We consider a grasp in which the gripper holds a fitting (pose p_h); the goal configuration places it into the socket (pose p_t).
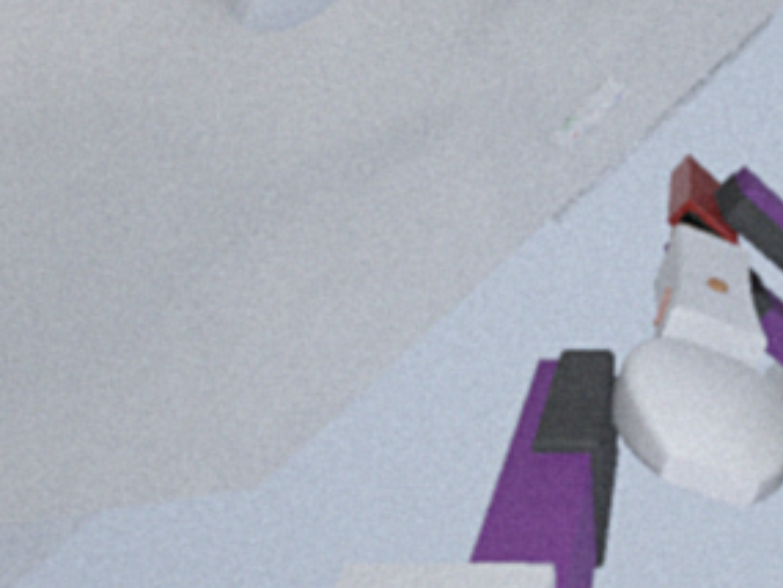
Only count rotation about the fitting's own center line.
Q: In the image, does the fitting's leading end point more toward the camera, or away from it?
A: Away

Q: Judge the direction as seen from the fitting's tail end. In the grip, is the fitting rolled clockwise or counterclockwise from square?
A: Clockwise
